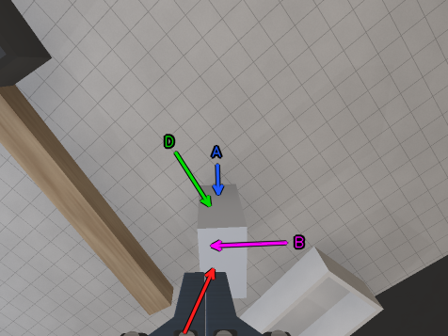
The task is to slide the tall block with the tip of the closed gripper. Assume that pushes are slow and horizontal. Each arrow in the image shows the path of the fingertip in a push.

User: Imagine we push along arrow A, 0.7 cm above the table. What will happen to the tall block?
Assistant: It slides along with almost no turn.
